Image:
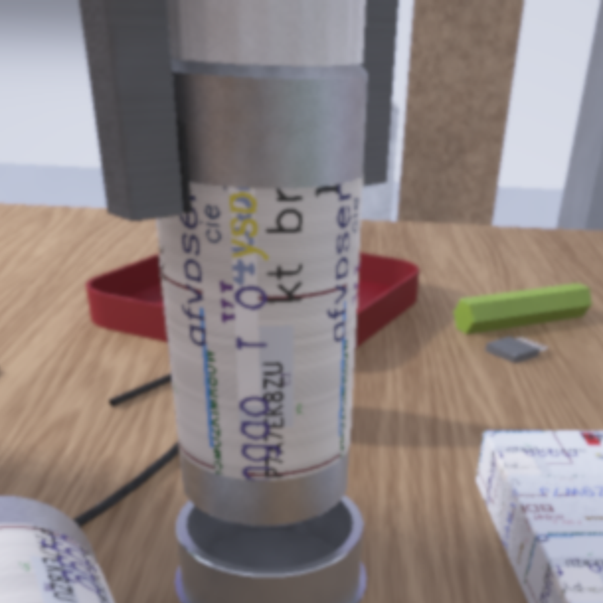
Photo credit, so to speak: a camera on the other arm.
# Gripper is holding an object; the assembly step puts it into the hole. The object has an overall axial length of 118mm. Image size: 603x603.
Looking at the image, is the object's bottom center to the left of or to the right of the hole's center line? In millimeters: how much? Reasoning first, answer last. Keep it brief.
Bottom at (266, 486), hole at (270, 520)
Gap along the axis ≈ 11.9 mm
Pushed straight in, it lands at (266, 520)
Its miss has a component of 3.7 px to the left
Scale that way ≈ 3.24 px/mm
Offset = 3.7 / 3.24 = 1.1 mm
Answer: 1.1 mm left

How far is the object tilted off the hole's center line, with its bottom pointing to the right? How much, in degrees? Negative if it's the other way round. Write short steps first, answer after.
Bottom at (266, 486)
50 mm back along its center line: (261, 319)
If it were straight, that would be at (261, 319)
The difference has a component of 0.0 px to the right
At about 3.85 px/mm, that's 0.0 / 3.85 = 0.0 mm
Its back end leans asin(0.0 / 50) = 0° that way
Answer: 0
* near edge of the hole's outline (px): (271, 568)
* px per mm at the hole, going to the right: 3.2
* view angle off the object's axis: 60°
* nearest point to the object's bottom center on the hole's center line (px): (269, 486)
